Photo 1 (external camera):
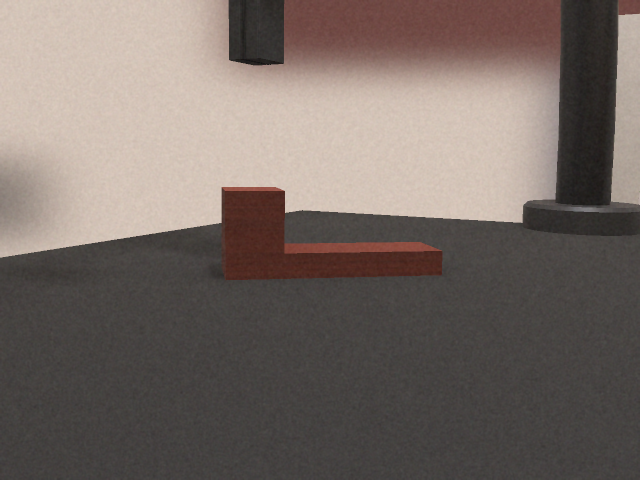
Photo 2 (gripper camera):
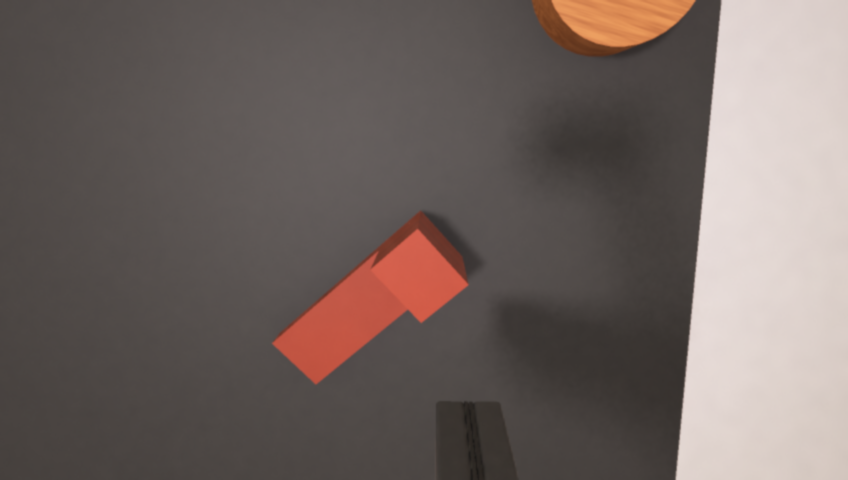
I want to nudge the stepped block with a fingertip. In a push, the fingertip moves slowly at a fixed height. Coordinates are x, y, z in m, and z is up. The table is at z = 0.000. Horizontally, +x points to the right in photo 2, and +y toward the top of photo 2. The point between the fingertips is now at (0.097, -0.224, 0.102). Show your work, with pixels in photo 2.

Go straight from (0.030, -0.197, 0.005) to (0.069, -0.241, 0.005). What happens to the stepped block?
Center of mass: (385, 288)
Path: (318, 249) to (397, 330)
Looking along the push, its line passes 0.015 m right of the center of mass.
Pushing on the right turns it counterclockwise.
Answer: It slides, and turns counterclockwise by about 60° (seen from above).
